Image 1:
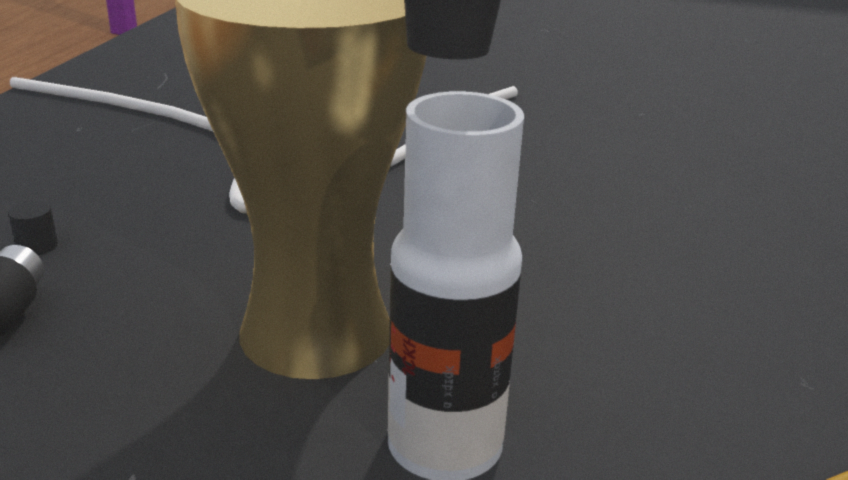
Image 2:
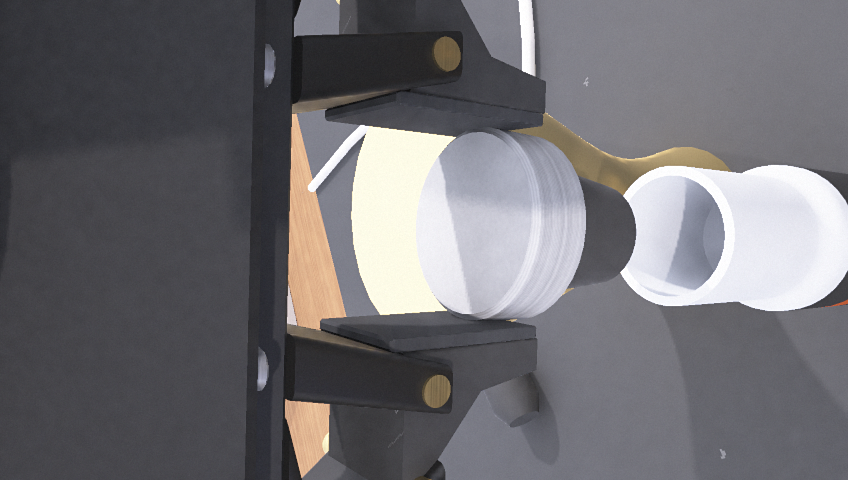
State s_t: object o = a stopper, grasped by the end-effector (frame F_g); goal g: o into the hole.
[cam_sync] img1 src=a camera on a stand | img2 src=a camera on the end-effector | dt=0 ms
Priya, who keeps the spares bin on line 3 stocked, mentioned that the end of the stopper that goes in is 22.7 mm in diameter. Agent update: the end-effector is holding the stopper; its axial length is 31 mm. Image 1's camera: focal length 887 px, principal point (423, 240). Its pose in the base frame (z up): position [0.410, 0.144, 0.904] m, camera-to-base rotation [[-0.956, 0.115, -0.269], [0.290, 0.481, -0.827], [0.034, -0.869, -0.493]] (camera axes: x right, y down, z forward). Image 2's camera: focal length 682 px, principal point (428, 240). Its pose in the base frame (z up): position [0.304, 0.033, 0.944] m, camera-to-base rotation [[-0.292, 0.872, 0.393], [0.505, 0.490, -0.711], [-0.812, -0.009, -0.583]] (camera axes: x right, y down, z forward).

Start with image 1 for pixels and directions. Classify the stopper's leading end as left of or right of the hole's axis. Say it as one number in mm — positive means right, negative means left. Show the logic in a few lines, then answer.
Leading end at (448, 47), hole at (465, 111)
Gap along the axis ≈ 13.7 mm
Pushed straight in, it lands at (445, 104)
Its miss has a component of 20.0 px left
Scale that way ≈ 4.26 px/mm
Offset = 20.0 / 4.26 = 4.7 mm
=> -4.7
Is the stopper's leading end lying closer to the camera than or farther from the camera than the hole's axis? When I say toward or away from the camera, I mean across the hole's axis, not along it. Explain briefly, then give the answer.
Image 1: leading end at (448, 47), hole at (465, 111)
Image 2: leading end at (595, 234), hole at (668, 235)
Let g be the gap along the axis, d the offset away from image 1's camera, and s the offset to the right in image 1
s ≈ -4.7 mm
In image 1 it looks 14.3 mm out along the axis: 0.93 g + 0.36 d = 14.3
In image 2 it looks 0.0 mm across the axis (down is positive): -0.74 d - 0.67 s = 0.0
Solving: g = 13.7 mm, d = 4.3 mm
=> Farther
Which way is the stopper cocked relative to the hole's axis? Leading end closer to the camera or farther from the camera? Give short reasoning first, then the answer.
Leading end at (448, 47)
10 mm back along its center line: (451, 3)
If it were straight, that would be at (450, 4)
The difference has a component of 0.4 px farther from the camera
At about 1.16 px/mm, that's 0.4 / 1.16 = 0.3 mm
Its back end leans asin(0.3 / 10) = 2° that way, so its leading end points closer to the camera
=> Closer
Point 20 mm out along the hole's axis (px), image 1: (470, 26)
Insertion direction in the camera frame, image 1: [-0.03, 0.87, 0.49]
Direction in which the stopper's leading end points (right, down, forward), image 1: [-0.06, 0.88, 0.46]
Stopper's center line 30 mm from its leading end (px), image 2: (474, 223)
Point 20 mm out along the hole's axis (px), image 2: (599, 234)
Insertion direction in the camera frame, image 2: [0.81, 0.01, 0.58]
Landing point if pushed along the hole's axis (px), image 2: (640, 235)
